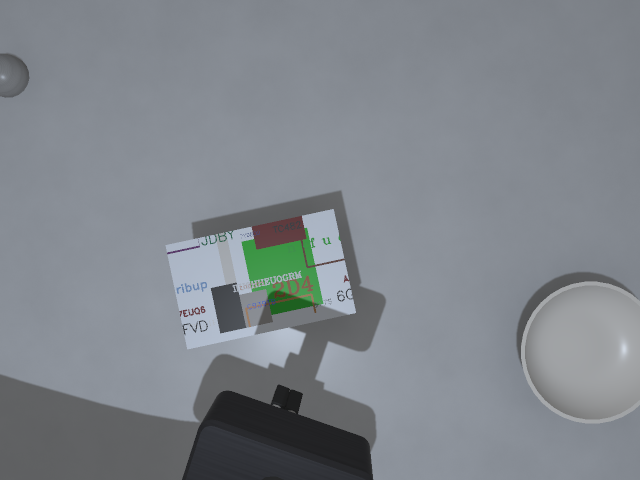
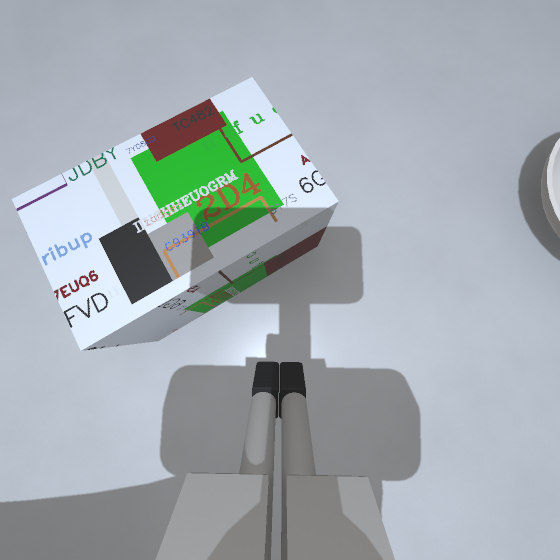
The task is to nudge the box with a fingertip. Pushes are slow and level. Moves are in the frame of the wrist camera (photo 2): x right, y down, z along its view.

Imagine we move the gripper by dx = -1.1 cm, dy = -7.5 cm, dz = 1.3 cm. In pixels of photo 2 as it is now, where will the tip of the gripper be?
(254, 200)

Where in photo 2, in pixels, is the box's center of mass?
(198, 228)

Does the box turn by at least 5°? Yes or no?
Yes

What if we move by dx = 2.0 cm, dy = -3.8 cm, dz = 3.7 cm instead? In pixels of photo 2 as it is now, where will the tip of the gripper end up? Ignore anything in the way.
(315, 280)

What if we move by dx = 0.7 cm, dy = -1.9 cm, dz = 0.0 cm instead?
(297, 329)

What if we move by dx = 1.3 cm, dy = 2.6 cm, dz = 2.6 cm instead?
(304, 407)

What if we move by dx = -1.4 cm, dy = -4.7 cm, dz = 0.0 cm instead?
(245, 258)
